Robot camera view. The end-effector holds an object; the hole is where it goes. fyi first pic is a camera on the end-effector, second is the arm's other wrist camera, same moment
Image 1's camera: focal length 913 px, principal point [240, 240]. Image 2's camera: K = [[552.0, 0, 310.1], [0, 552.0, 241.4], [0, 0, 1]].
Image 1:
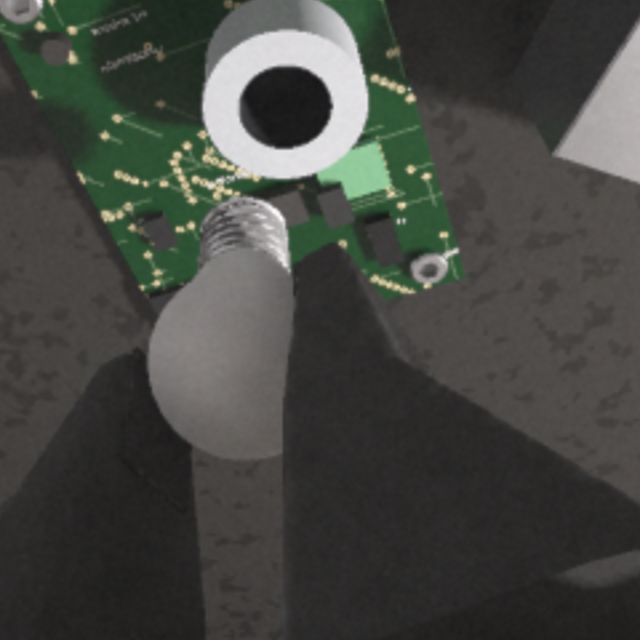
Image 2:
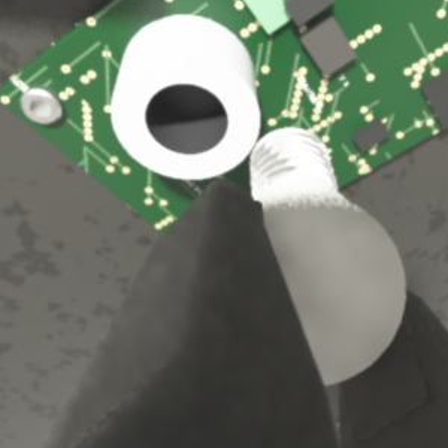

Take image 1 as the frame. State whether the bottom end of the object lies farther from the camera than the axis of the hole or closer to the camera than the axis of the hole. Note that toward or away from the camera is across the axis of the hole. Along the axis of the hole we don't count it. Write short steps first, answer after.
Image 1: leading end at [243, 231], hole at [285, 108]
Image 2: leading end at [289, 160], hole at [187, 120]
Let g be the gap along the axis, d the offset away from image 1's camera, and s the offset to the right in image 1
s ≈ -6.3 mm
In image 1 it looks 16.0 mm out along the axis: 0.47 g + 0.88 d + 0.05 s = 16.0
In image 2 it looks 3.9 mm out along the axis: 0.52 g - 0.39 d - 0.76 s = 3.9
Solving: g = 8.7 mm, d = 13.9 mm
Answer: Farther
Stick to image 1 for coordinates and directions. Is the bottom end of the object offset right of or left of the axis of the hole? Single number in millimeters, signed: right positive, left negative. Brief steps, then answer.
Leading end at [243, 231], hole at [285, 108]
Gap along the axis ≈ 8.8 mm
Pushed straight in, it lands at [243, 195]
Its miss has a component of 45.3 px left
Scale that way ≈ 7.16 px/mm
Offset = 45.3 / 7.16 = 6.3 mm
Answer: -6.3
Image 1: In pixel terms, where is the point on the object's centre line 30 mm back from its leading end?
[244, 389]
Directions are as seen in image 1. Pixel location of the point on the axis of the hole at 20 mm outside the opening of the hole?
[292, 188]
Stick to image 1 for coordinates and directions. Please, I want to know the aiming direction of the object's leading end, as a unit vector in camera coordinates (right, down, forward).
[0.00, -0.59, 0.81]
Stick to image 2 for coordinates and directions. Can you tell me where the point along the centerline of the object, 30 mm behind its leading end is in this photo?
[314, 318]
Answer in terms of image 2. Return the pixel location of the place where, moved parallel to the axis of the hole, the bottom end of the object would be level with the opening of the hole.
[284, 128]
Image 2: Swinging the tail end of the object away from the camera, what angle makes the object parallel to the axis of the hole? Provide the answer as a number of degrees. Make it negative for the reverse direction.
0
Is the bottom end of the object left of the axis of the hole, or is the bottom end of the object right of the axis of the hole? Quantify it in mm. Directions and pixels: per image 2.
Right, 15.1 mm
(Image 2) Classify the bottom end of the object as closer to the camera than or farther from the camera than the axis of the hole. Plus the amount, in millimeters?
Farther, 1.7 mm
